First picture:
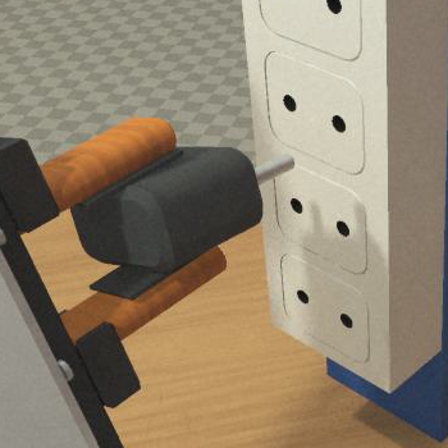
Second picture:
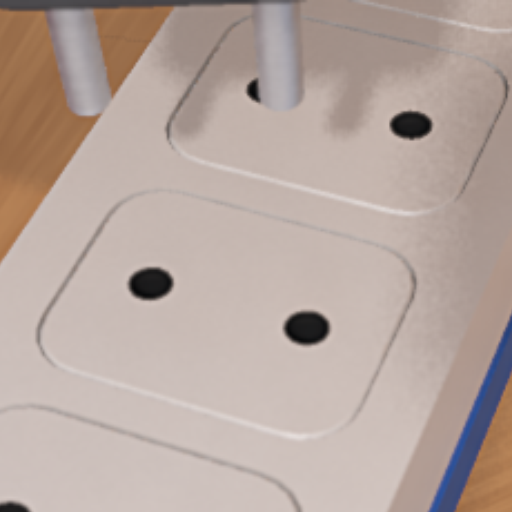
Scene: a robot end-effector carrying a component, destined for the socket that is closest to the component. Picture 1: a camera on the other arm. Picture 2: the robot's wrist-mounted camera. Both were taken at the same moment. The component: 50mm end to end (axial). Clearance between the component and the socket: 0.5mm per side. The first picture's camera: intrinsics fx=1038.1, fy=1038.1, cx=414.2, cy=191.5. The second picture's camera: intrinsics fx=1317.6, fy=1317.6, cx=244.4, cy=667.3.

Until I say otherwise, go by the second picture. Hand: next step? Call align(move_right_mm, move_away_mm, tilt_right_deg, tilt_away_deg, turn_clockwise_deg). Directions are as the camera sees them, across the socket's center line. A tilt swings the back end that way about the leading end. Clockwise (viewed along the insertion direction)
align(2.9, -4.4, 3, 4, 19)
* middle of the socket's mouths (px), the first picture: [313, 113]
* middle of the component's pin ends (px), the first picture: [265, 160]
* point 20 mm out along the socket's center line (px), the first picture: [262, 141]
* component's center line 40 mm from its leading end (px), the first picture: [145, 215]
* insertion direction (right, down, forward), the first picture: [0.63, -0.42, 0.65]
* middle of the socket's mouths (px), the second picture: [227, 305]
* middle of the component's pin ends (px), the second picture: [185, 101]
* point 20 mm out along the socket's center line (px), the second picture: [219, 159]
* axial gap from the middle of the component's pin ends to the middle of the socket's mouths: 23.5 mm
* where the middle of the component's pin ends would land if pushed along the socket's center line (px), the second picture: [200, 279]
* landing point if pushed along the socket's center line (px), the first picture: [325, 126]
